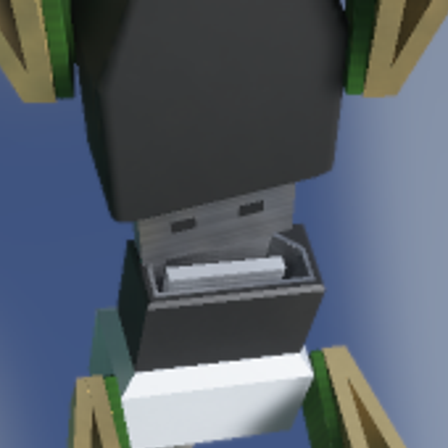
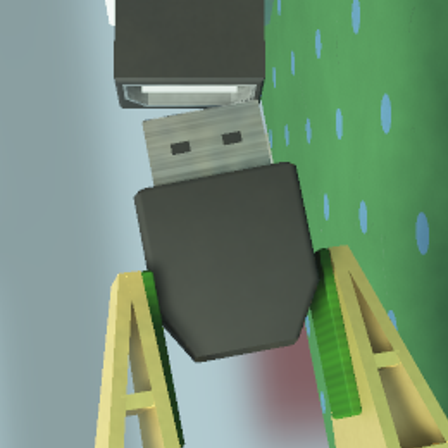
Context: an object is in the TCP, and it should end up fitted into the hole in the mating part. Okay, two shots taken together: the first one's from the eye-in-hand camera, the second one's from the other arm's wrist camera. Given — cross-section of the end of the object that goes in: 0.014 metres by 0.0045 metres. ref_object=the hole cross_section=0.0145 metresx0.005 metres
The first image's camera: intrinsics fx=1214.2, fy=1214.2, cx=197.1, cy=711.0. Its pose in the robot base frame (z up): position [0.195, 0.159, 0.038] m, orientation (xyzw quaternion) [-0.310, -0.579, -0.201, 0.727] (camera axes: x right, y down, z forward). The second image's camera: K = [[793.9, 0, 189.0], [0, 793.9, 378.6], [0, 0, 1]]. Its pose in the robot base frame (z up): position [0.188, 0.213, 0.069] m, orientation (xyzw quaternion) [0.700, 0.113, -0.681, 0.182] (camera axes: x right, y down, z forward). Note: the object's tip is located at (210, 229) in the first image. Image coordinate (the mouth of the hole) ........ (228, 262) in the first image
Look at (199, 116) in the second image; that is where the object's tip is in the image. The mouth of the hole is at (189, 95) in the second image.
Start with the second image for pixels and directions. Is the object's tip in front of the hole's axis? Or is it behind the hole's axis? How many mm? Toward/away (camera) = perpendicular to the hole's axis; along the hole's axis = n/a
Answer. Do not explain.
Behind, 2.7 mm

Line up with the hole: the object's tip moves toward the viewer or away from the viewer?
Toward

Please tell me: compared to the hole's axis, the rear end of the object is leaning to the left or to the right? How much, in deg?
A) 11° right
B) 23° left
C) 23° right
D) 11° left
A

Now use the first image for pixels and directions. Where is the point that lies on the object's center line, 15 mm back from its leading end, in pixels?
(209, 101)

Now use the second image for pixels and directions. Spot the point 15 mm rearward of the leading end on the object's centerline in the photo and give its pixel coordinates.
(223, 235)

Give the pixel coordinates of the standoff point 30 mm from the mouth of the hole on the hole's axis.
(189, 347)

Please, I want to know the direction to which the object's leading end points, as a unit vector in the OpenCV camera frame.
[-0.18, -0.98, 0.09]

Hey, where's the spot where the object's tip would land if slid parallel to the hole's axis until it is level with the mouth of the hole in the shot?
(199, 105)

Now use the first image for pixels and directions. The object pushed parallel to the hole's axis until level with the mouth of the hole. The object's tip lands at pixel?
(207, 239)
